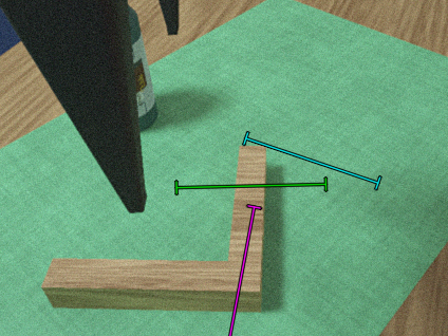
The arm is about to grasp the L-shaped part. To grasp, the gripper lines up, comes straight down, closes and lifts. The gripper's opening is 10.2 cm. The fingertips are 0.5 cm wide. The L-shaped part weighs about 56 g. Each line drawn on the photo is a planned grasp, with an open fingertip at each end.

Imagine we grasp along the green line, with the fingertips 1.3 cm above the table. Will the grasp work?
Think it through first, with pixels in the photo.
Open fingertips: [176, 187] and [325, 184]
Way in: clear.
The fingers overlap it by 0.9 cm from their tips.
Width at the pads: 1.8 cm
Once gripped, the pads press on it head-on.
Weight: about 56 g
Center of mass: [200, 248], 5.8 cm horizontally from the middle of where it's gripped
The pads can hold that.
Answer: Yes.
